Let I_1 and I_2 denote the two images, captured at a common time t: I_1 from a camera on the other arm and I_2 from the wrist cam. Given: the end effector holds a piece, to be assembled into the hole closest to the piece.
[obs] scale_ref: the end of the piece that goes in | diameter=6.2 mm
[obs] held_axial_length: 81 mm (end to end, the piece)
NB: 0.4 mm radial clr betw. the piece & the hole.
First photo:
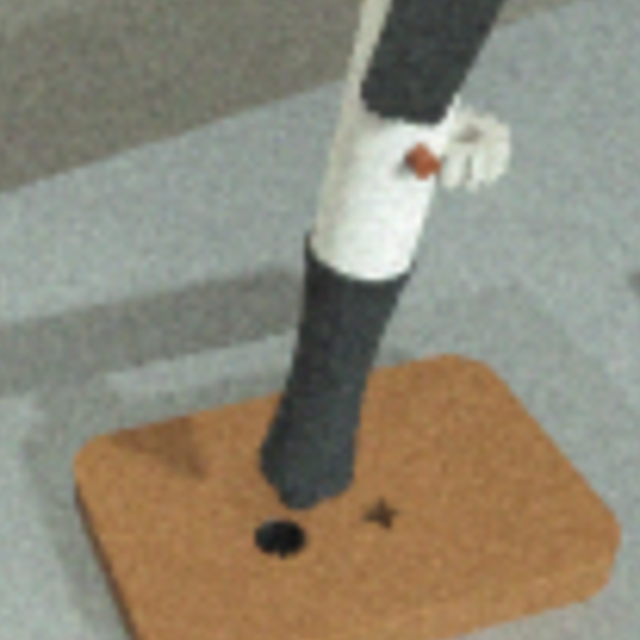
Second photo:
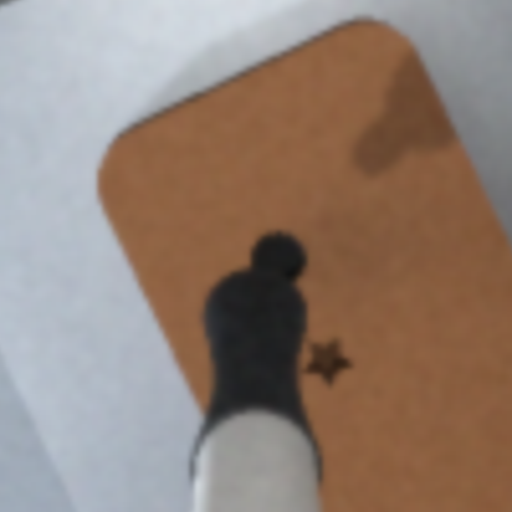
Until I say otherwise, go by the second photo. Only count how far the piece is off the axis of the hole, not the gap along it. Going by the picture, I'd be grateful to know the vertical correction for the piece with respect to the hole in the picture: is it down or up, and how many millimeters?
Up, 2.0 mm

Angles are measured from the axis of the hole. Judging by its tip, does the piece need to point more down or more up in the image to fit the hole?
down

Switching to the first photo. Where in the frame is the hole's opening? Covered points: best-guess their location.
[280, 537]

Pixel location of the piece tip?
[297, 495]

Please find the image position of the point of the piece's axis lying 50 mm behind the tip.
[376, 188]

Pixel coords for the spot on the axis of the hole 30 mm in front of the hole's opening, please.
[289, 377]

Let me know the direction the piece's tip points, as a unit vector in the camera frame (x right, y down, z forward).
[-0.08, 0.75, 0.66]

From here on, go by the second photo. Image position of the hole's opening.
[278, 259]

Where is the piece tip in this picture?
[255, 298]

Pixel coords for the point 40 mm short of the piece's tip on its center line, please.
[256, 459]

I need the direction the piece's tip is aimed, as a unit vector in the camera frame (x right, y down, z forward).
[-0.01, -0.12, 0.99]

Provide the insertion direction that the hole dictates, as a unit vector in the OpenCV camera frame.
[-0.02, 0.01, 1.00]

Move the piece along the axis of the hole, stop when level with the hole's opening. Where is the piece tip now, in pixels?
[253, 274]

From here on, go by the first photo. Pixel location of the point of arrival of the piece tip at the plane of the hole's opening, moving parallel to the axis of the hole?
[293, 556]
